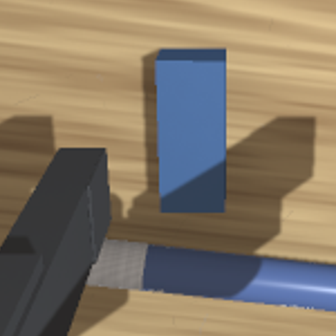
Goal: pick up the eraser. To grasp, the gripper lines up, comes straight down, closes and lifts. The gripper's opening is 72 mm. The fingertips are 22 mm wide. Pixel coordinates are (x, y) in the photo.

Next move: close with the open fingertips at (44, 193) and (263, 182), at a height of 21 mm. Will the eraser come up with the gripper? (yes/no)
no
